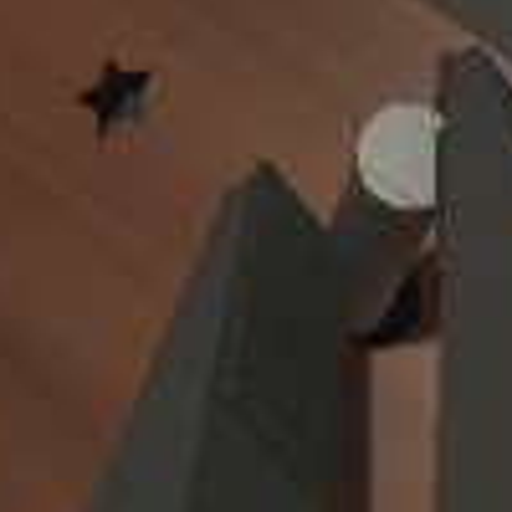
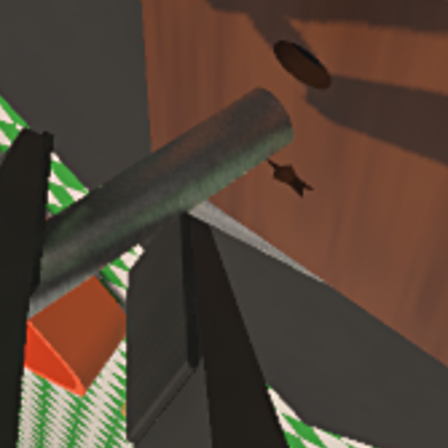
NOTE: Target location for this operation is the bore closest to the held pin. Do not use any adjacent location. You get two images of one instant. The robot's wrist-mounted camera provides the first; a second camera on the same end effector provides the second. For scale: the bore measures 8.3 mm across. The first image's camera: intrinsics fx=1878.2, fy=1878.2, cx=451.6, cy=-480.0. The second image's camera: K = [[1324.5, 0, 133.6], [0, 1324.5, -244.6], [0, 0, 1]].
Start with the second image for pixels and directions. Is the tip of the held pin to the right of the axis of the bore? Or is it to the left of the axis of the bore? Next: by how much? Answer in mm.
0.6 mm right

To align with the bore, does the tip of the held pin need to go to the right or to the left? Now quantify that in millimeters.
0.6 mm left

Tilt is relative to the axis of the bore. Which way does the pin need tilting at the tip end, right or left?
Left

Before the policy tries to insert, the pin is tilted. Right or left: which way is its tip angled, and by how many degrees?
Right, 18 degrees

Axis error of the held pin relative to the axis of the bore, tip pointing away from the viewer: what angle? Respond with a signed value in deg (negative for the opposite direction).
7

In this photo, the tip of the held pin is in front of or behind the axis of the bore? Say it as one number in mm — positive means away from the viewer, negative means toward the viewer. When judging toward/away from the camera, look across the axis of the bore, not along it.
0.6

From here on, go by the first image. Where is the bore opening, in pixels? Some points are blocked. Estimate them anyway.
(376, 300)

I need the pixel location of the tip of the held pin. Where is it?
(350, 289)

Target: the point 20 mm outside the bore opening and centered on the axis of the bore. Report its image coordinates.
(328, 269)

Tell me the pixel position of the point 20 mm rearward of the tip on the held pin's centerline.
(379, 223)

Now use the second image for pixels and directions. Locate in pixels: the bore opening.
(302, 65)

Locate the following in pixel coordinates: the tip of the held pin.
(271, 116)

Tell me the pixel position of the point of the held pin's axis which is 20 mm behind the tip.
(137, 203)

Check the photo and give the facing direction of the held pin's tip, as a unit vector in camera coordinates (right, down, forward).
[0.79, -0.34, 0.50]

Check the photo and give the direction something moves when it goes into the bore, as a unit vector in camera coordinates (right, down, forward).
[0.60, -0.62, 0.51]

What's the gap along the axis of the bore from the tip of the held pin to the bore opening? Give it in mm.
7.3 mm

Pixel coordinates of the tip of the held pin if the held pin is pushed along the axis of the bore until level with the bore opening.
(304, 70)

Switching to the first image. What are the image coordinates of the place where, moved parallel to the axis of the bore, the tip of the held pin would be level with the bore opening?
(367, 300)

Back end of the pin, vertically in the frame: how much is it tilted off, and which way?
7°, up
